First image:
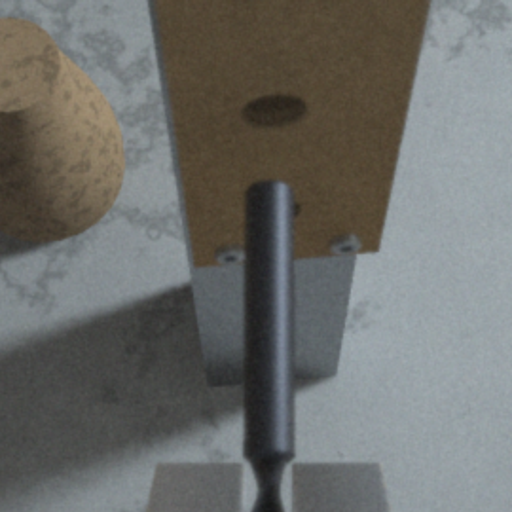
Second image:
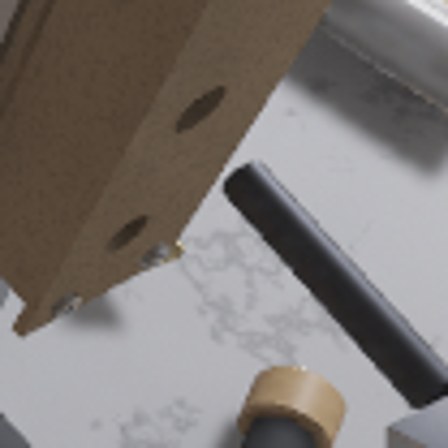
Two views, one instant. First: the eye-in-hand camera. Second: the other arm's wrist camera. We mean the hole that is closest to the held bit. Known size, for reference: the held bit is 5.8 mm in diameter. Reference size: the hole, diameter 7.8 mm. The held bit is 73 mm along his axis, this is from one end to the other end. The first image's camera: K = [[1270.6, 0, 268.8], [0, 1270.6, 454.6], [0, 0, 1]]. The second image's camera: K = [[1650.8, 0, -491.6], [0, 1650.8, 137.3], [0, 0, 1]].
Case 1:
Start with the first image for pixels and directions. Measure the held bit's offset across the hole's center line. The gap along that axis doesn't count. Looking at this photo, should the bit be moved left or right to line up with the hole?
It should be moved right.
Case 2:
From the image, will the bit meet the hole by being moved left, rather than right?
No
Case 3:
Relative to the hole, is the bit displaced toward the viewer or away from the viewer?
Away from the viewer
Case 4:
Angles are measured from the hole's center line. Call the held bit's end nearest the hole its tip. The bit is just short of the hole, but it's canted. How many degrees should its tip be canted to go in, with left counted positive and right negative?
+5°
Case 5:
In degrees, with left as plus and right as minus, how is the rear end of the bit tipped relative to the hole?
+5°
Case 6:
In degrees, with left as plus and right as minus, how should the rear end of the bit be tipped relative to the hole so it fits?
-5°
